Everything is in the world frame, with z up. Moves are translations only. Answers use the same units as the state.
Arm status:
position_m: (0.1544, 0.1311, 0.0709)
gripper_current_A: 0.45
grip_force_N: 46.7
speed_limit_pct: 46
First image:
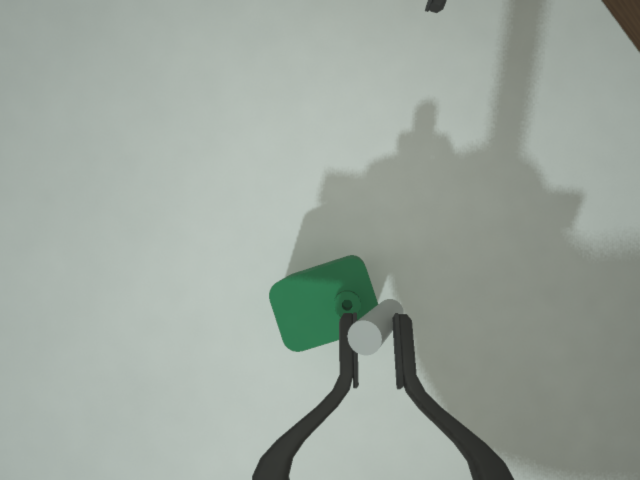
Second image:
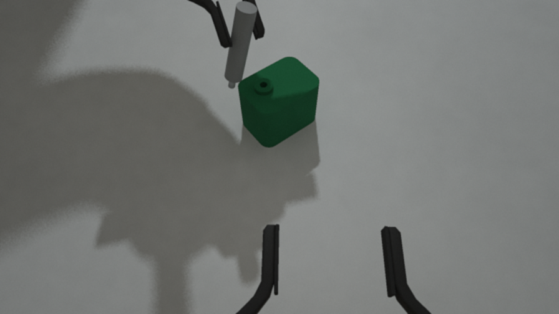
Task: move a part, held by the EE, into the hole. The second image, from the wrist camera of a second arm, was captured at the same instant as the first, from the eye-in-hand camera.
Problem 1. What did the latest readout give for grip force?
46.7 N
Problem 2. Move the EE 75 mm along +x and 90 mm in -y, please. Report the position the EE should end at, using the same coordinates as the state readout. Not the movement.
(0.2294, 0.0411, 0.0709)
